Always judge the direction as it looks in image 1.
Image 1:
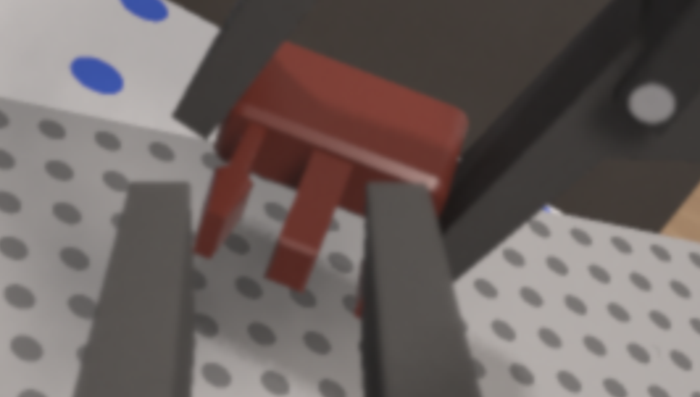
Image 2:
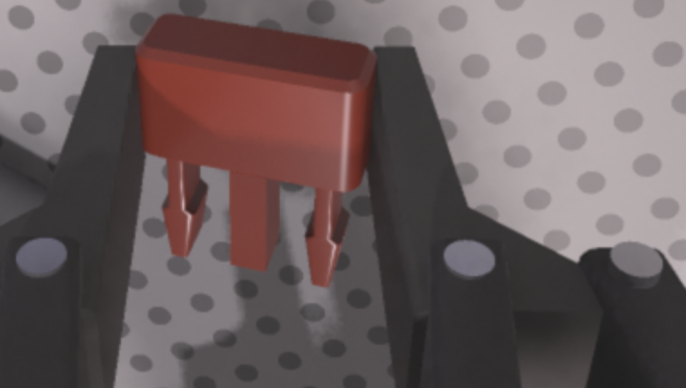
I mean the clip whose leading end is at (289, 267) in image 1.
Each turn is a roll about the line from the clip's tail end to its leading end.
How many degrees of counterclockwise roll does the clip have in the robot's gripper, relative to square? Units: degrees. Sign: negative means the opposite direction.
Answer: 16
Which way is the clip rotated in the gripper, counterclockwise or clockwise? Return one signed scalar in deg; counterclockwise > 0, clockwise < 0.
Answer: 16
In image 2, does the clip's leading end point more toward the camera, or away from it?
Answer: away
